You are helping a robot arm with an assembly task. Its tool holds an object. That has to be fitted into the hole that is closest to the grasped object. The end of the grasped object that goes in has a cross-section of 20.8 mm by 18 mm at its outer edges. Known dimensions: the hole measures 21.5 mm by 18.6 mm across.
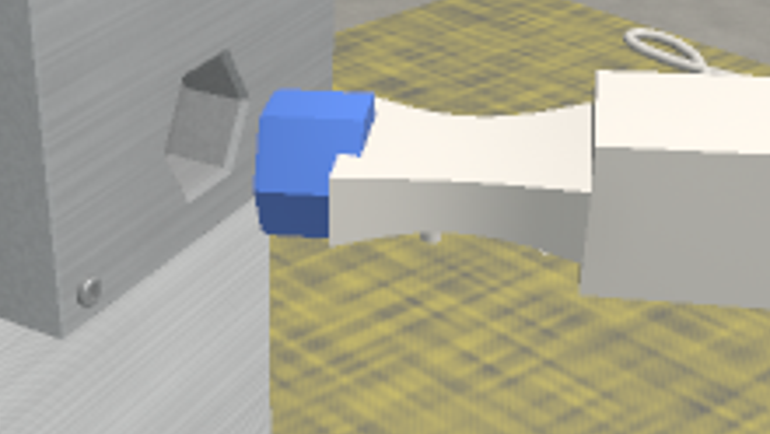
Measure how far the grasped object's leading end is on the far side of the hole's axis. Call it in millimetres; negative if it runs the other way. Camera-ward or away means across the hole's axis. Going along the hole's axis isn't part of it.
-5
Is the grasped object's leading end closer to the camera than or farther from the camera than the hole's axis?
closer
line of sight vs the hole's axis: 59 deg
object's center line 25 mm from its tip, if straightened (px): [425, 201]
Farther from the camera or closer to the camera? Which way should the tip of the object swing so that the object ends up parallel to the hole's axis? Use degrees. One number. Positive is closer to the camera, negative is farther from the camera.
-18
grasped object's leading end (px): [267, 161]
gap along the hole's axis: 14 mm
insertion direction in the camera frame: [-0.82, -0.28, 0.50]
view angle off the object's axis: 80 deg
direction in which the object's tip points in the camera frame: [-0.97, -0.09, 0.24]
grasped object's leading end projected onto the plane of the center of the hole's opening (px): [186, 141]
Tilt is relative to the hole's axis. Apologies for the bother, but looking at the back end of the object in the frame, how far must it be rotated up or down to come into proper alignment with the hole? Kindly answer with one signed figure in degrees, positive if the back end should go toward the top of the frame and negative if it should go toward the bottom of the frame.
-10°
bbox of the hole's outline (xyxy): [169, 59, 244, 192]
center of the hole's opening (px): [208, 126]
